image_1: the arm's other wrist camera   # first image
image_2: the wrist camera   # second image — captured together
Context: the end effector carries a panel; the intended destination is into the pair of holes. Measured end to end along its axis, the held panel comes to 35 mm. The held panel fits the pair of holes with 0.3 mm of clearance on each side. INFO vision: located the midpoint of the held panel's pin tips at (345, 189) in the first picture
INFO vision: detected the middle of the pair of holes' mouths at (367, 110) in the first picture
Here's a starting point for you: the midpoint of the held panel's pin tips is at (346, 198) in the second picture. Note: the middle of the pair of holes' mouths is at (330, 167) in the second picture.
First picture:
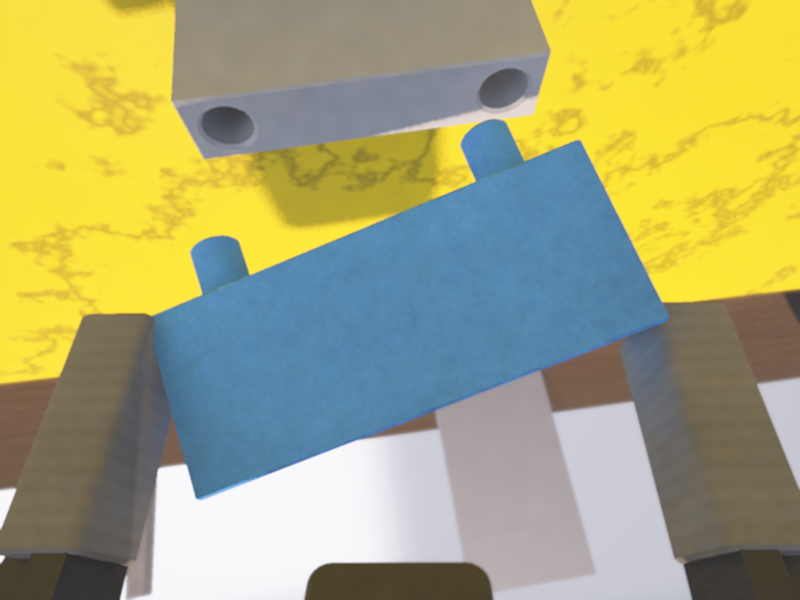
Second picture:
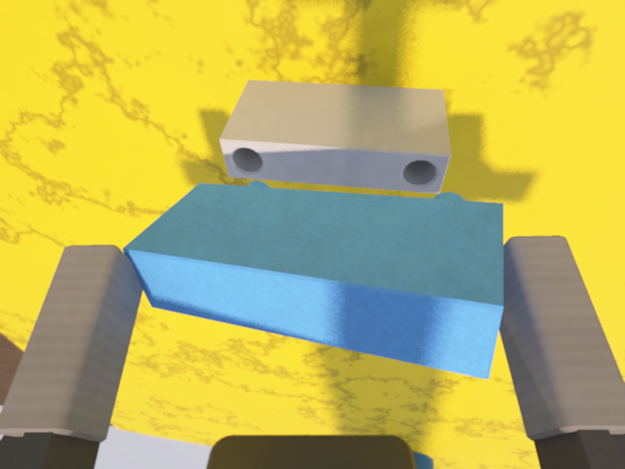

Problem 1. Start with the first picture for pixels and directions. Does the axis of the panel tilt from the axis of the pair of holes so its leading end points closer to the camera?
yes
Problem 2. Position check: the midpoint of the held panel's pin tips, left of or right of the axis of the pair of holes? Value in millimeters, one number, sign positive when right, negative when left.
-5
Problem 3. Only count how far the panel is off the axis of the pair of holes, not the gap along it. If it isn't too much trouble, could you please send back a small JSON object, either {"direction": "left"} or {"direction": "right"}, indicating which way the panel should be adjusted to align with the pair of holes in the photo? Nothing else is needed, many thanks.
{"direction": "right"}
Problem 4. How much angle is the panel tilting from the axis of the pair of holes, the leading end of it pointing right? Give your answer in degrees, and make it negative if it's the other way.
-12
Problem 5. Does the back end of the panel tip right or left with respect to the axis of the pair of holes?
right
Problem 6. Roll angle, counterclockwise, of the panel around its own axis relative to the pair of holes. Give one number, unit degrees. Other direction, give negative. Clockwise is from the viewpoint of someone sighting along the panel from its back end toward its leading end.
10
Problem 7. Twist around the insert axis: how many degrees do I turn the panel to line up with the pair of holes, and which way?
10°, clockwise
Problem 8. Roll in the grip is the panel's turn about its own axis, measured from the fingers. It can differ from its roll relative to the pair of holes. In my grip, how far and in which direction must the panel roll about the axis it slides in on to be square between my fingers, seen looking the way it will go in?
6° clockwise
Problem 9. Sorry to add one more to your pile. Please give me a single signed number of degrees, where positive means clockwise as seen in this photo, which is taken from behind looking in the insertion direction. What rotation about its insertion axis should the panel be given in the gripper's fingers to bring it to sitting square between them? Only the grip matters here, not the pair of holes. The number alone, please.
6
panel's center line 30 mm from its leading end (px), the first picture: (418, 380)
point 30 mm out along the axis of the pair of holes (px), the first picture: (395, 280)
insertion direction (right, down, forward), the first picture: [-0.15, -0.90, 0.41]
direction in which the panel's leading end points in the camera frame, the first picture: [-0.35, -0.91, 0.20]
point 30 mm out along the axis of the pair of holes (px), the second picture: (313, 264)
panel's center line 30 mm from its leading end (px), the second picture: (295, 289)
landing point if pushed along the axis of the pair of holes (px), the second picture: (351, 162)
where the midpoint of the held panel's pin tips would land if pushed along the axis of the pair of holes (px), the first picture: (337, 124)
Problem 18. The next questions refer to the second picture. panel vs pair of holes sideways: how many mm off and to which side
5 mm, right
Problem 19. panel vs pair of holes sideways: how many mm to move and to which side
5 mm, left
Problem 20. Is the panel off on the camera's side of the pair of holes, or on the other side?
the camera's side
